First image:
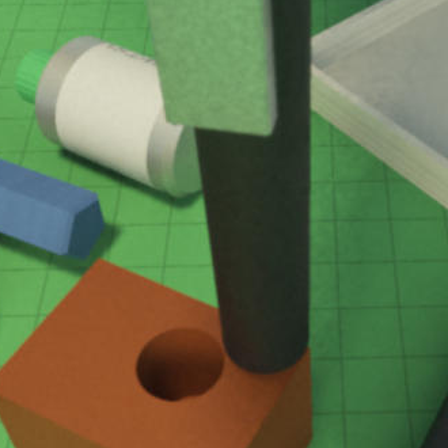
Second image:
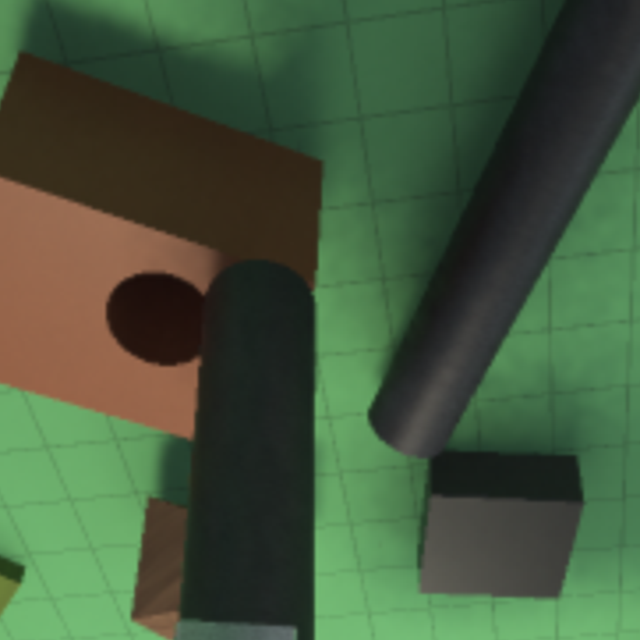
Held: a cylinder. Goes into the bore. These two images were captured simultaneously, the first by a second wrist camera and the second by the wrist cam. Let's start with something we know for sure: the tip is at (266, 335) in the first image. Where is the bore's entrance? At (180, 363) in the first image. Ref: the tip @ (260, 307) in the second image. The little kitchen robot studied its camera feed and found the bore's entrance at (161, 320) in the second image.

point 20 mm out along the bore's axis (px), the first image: (165, 293)
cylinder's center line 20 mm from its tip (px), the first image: (261, 270)
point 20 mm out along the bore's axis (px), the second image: (144, 411)
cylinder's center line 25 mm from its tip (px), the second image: (254, 437)
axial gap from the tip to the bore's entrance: 4 mm
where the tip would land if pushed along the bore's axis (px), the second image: (262, 290)
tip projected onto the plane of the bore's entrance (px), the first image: (267, 348)
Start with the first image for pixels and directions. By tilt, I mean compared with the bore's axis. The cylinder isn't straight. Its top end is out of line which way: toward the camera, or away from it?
toward
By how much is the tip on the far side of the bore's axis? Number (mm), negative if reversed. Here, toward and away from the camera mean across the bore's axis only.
0
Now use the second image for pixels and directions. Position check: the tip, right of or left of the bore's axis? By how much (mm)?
13 mm right
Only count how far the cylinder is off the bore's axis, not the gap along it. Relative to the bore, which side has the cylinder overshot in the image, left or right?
Right
